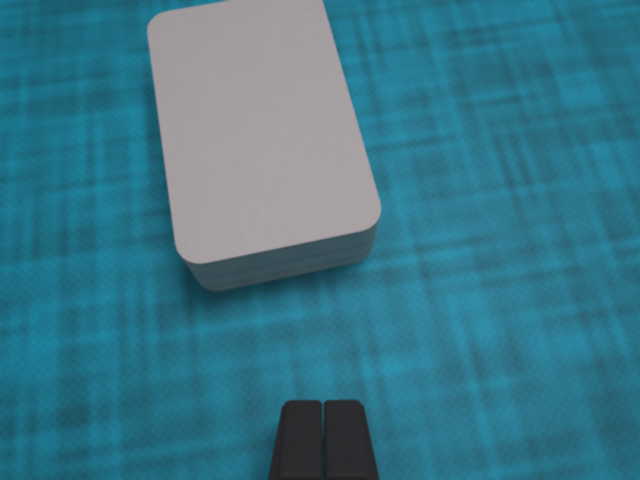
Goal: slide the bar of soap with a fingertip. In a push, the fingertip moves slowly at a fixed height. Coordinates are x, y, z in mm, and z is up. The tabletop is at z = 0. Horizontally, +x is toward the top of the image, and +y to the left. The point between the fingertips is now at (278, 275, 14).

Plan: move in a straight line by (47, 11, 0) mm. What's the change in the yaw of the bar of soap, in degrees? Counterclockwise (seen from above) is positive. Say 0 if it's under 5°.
0

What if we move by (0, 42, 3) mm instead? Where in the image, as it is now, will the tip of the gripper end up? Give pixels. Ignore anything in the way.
(133, 426)

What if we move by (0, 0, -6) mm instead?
(323, 428)
